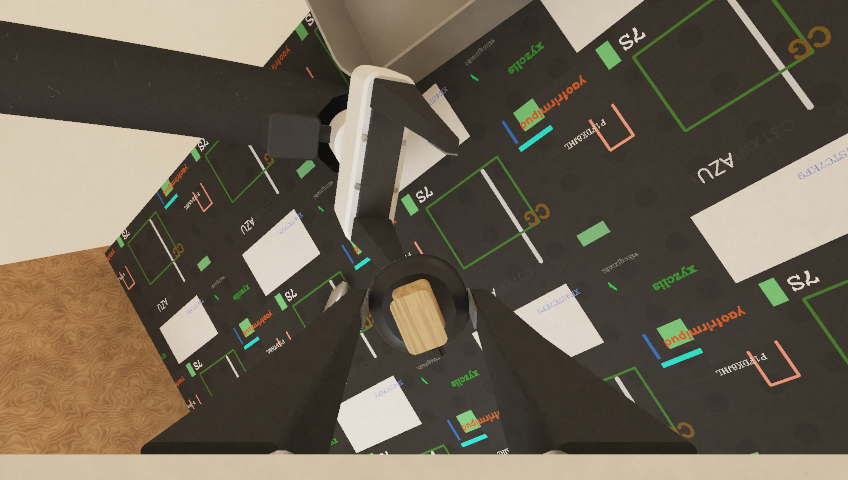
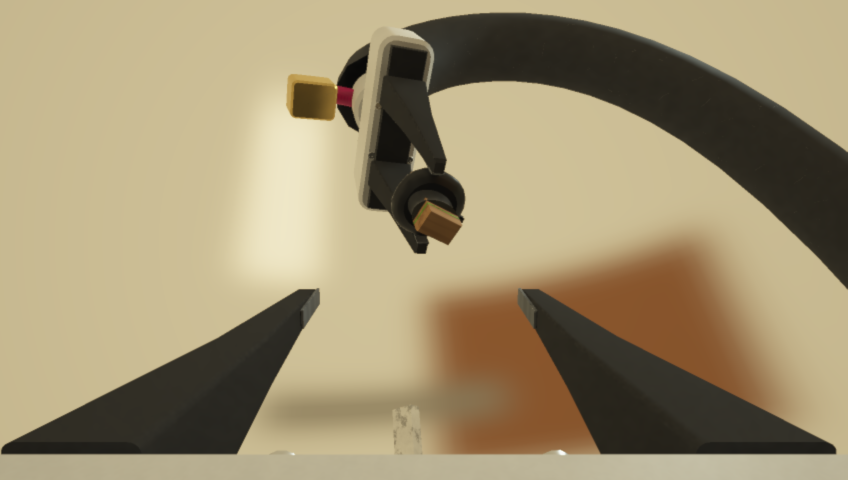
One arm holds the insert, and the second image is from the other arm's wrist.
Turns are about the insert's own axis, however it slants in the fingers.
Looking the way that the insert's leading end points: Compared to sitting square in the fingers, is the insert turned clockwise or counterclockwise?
Counterclockwise
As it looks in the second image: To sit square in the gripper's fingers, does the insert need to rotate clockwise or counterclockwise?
Counterclockwise
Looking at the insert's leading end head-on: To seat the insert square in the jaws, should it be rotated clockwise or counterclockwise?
Counterclockwise
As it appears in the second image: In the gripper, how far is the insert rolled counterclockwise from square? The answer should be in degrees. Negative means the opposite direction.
-22
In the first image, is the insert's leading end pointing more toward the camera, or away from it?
Away
